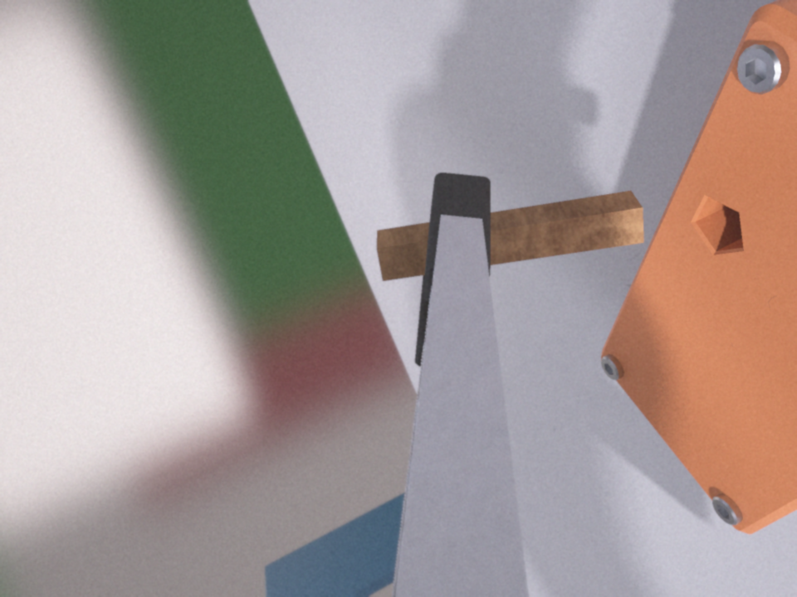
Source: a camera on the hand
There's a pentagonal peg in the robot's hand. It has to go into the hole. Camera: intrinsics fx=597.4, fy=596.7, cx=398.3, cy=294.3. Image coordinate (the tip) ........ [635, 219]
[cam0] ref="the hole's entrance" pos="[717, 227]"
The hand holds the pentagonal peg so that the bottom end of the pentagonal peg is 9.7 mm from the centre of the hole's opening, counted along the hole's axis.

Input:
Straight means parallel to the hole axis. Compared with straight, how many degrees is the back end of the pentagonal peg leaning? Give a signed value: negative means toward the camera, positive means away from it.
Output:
+16°

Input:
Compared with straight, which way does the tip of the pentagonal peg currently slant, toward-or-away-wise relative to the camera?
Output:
Toward the camera

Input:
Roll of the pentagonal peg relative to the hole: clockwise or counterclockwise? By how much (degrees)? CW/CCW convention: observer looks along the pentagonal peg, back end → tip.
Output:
counterclockwise, 1°

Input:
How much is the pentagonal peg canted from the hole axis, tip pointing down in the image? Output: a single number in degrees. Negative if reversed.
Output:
17

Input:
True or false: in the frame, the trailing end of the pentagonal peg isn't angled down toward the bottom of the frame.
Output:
True

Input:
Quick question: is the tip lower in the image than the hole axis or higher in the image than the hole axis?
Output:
higher

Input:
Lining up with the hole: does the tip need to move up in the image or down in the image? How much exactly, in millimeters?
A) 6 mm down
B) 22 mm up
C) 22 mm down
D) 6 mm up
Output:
A

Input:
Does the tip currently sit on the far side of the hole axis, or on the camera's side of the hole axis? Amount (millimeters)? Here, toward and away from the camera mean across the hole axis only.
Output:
far side, 2 mm

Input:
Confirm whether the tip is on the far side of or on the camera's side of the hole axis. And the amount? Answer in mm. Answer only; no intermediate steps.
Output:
far side, 2 mm

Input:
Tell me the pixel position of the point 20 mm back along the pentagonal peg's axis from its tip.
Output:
[499, 240]

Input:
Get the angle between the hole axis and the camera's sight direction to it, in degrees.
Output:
50°

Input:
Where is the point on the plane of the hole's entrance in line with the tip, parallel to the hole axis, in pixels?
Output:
[687, 195]
